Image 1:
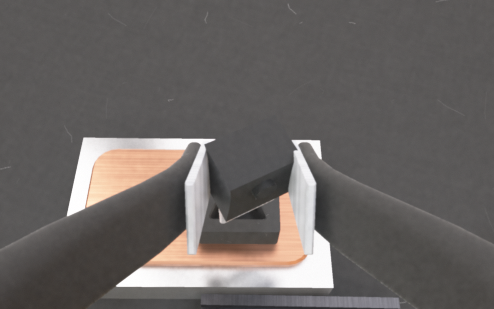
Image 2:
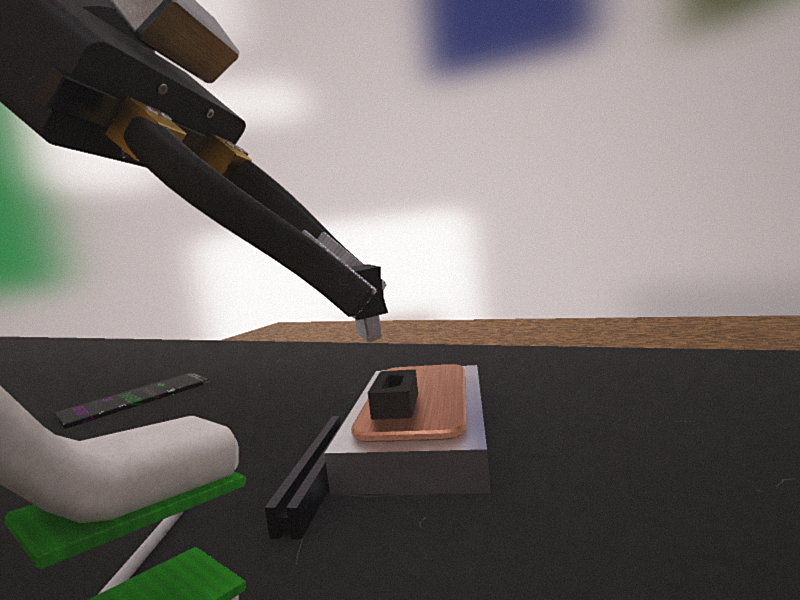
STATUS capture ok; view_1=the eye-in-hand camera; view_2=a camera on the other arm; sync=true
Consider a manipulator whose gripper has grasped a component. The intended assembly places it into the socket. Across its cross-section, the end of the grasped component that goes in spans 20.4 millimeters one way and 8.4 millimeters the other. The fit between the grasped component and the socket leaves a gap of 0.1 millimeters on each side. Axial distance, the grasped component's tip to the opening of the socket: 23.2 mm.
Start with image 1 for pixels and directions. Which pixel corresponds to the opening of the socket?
(238, 207)
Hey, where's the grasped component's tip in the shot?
(243, 201)
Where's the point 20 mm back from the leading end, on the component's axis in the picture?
(248, 173)
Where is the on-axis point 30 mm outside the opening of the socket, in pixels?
(238, 169)
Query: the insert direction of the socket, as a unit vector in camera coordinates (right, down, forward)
[-0.02, 0.51, 0.86]
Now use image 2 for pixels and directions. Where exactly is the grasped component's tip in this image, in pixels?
(370, 336)
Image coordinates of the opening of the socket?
(393, 380)
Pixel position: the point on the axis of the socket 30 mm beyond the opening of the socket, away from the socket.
(386, 320)
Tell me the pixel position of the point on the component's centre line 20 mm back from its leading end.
(363, 295)
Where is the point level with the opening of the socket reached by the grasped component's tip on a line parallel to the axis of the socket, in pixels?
(376, 382)
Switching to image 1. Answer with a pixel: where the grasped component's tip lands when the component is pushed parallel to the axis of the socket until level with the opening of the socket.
(242, 228)
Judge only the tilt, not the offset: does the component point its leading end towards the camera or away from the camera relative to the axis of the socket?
away
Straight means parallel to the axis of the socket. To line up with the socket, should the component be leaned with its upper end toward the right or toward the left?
Its upper end should be leaned toward the left.
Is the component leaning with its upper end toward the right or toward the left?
Its upper end is leaning toward the right.
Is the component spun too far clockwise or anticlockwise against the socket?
anticlockwise
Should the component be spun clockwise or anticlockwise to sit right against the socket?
clockwise
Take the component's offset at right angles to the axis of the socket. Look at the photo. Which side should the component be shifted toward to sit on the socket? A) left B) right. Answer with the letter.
A
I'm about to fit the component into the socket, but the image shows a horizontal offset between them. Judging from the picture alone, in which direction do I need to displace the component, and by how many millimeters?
Left, 1.7 mm.
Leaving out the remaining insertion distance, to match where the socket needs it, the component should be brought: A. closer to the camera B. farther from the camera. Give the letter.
B
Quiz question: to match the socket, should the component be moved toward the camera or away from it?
Away from it
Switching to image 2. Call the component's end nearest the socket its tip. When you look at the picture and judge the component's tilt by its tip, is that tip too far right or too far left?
The tip is too far right.
